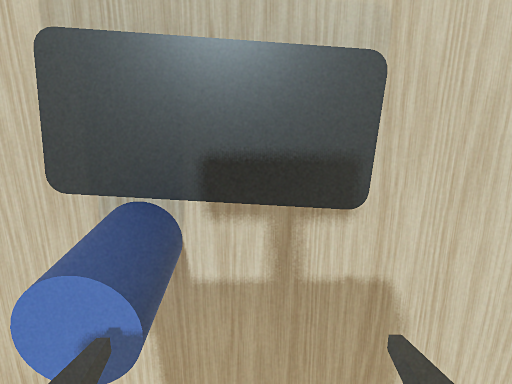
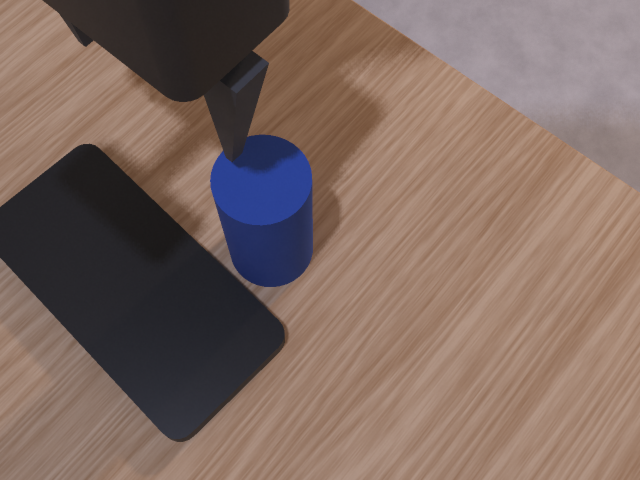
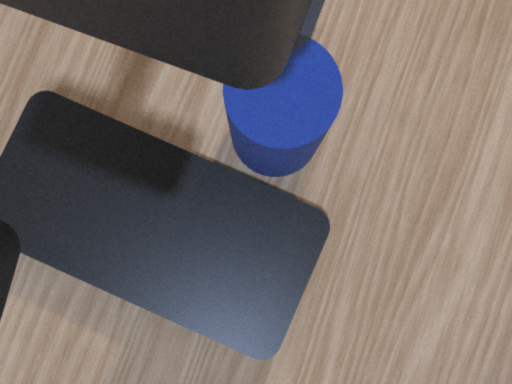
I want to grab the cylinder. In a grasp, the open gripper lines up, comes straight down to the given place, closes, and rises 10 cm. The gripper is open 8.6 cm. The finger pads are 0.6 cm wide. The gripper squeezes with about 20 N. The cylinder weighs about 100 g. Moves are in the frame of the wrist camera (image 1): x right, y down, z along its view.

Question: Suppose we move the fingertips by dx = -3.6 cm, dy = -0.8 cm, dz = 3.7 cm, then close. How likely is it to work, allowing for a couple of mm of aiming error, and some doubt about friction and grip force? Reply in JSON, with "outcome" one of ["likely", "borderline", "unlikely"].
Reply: {"outcome": "borderline"}

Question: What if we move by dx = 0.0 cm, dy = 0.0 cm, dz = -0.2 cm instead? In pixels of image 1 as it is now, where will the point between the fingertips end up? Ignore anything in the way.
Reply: (250, 345)

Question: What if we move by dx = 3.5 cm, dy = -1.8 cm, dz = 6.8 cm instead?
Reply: (322, 250)

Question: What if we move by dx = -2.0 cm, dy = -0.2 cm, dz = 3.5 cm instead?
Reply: (201, 303)

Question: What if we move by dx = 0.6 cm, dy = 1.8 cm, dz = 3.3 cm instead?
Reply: (267, 353)

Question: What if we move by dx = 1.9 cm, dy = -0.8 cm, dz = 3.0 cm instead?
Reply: (299, 290)
